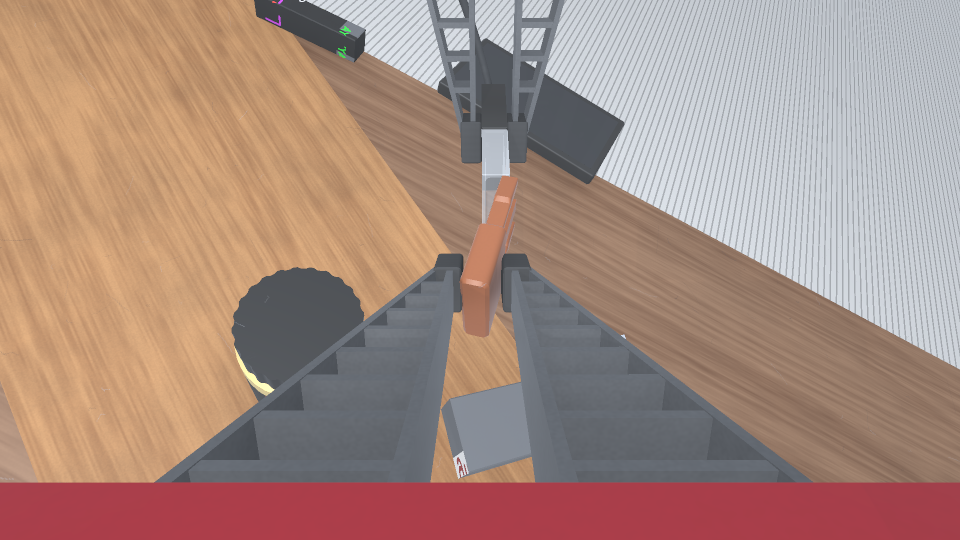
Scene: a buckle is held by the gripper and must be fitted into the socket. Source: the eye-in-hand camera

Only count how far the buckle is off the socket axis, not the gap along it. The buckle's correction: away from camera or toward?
Away from the camera.
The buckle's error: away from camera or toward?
Toward the camera.
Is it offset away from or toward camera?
Toward
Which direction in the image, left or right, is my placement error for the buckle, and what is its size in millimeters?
Right, 4.9 mm
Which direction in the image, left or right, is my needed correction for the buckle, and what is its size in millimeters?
Left, 4.9 mm
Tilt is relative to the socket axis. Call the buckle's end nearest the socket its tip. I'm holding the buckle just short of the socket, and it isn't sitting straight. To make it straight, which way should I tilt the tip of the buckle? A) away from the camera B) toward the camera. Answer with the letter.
A
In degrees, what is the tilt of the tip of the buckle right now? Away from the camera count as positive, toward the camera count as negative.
-2°
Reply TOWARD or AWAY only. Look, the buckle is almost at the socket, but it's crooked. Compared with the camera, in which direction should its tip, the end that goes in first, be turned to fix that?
AWAY
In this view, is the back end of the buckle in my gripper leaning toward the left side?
Yes
